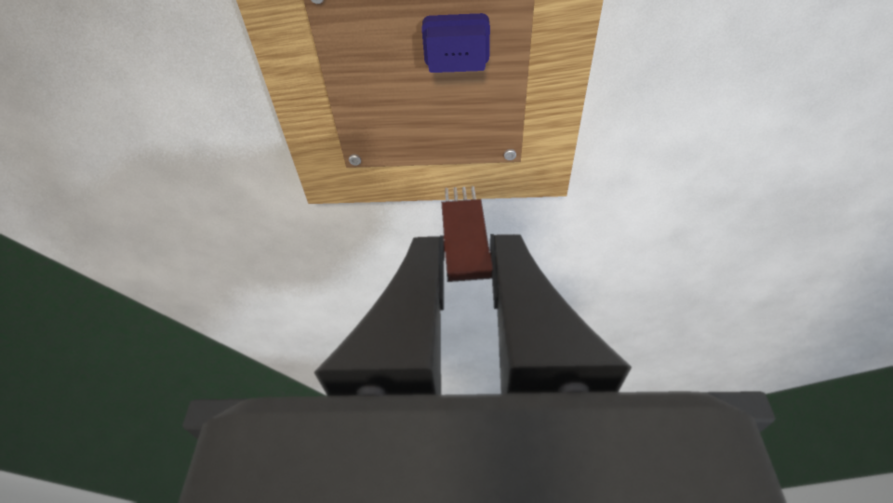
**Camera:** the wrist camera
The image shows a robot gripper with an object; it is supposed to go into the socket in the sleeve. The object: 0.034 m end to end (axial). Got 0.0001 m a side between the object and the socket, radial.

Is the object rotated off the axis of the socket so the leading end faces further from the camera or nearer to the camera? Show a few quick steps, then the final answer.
If it were straight, the object would be seen about 42° from end-on
It's seen about 40° from end-on
Its rear end leans 42 - 40 = 2° nearer to the camera, so its leading end points further from the camera
Answer: Further
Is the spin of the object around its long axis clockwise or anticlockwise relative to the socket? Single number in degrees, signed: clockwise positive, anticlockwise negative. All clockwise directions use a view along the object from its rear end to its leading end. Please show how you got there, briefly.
Across its leading end, its midline runs from (444, 189) to (474, 187)
Matched to the socket, that would run from (444, 189) to (474, 187)
So it's rolled about 0°
Answer: 0
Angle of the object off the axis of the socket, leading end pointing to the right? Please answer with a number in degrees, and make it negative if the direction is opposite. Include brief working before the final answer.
Leading end at (459, 188)
30 mm back along its center line: (468, 265)
If it were straight, that would be at (460, 269)
The difference has a component of 7.8 px to the right
At about 4.02 px/mm, that's 7.8 / 4.02 = 1.9 mm
Its rear end leans asin(1.9 / 30) = 4° that way, so its leading end points to the left
Answer: -4
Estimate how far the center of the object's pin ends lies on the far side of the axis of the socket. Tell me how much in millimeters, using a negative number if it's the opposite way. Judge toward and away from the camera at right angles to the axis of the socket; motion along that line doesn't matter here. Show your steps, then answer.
Leading end at (459, 188), socket at (456, 54)
Gap along the axis ≈ 68.4 mm
Pushed straight in, it lands at (457, 66)
Its miss has a component of 11.5 px further from the camera
Scale that way ≈ 2.51 px/mm
Offset = 11.5 / 2.51 = 4.6 mm
Answer: 4.6
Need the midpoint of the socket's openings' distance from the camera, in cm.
19.9 cm
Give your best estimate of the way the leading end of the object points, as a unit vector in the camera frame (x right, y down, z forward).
[-0.06, -0.72, 0.69]
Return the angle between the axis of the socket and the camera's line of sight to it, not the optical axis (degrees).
28 deg
